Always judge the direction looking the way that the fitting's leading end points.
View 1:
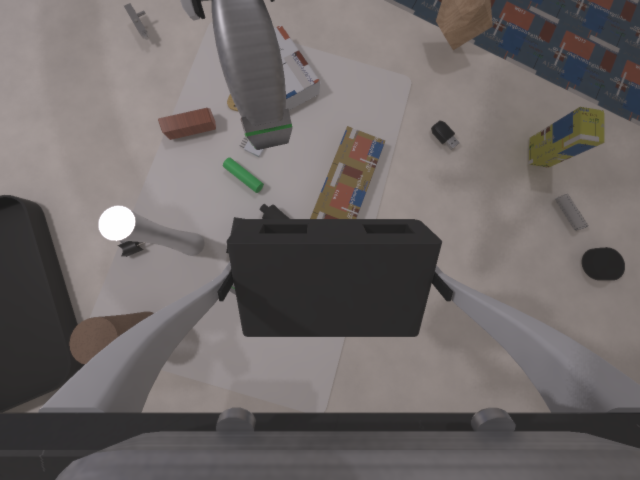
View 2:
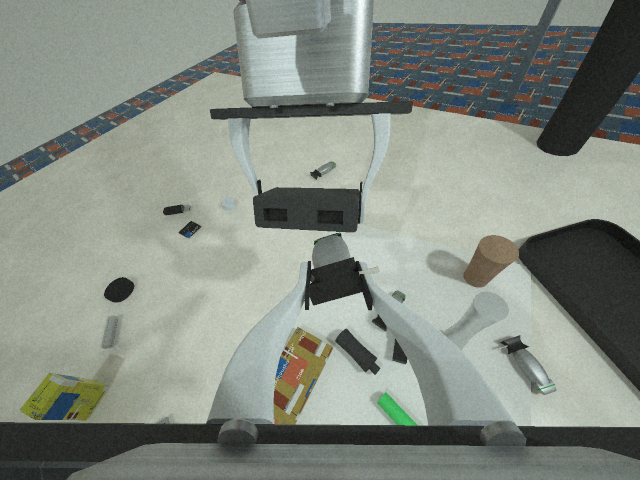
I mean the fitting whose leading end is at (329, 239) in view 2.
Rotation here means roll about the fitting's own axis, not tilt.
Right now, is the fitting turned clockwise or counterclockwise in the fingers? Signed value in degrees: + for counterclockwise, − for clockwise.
18
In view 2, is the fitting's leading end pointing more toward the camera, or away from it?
Away
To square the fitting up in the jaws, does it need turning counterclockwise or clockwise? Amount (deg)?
18° clockwise
